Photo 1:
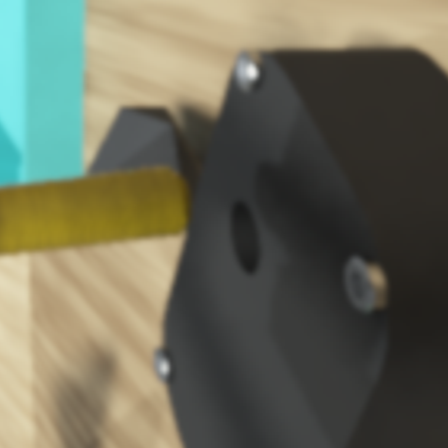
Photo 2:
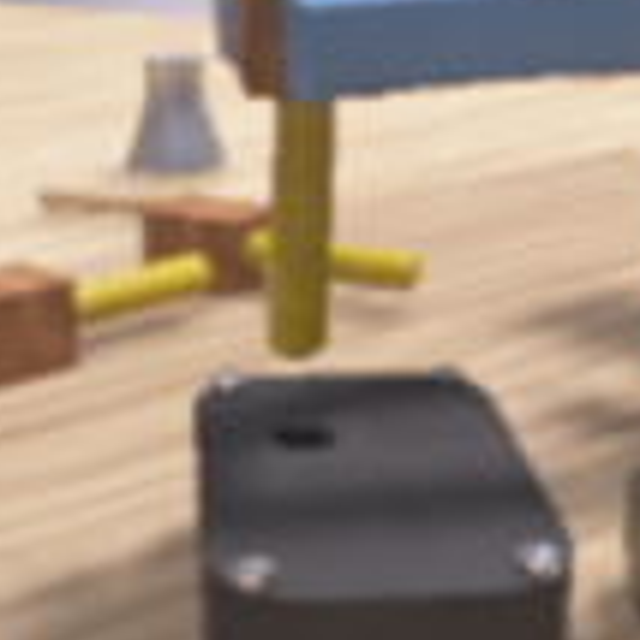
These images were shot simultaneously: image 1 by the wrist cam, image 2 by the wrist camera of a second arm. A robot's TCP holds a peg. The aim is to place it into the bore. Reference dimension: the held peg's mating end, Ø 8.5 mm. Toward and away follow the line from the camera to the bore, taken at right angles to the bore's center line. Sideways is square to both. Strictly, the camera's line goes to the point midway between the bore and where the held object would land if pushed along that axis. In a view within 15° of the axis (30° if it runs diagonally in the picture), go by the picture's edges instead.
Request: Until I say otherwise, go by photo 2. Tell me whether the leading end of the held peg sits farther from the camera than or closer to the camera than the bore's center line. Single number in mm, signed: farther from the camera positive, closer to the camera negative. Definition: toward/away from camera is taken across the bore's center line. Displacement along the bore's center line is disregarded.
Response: +7
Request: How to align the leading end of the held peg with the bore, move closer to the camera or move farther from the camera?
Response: closer
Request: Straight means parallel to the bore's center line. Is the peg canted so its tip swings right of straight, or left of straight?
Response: Left
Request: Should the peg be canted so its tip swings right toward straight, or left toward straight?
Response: Right
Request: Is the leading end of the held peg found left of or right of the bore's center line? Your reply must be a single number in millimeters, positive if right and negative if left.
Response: -1
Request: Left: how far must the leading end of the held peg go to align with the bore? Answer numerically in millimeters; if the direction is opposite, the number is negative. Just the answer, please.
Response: -1
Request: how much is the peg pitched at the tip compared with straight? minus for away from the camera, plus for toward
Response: -5°
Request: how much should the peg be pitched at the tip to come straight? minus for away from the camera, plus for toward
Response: +5°
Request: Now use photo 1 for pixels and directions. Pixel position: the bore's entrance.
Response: (244, 237)
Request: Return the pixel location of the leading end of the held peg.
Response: (184, 199)
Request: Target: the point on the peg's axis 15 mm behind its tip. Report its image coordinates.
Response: (68, 212)
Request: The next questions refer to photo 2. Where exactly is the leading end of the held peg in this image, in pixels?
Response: (296, 352)
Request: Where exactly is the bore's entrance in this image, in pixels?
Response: (303, 438)
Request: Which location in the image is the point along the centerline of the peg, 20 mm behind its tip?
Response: (301, 212)
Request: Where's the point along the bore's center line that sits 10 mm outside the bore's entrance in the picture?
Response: (303, 367)
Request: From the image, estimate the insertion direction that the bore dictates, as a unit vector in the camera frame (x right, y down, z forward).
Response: [0.01, 0.95, 0.31]
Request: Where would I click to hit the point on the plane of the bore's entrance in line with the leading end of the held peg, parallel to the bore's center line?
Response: (296, 418)
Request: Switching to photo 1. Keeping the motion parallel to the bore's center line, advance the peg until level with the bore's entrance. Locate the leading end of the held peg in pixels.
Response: (256, 196)
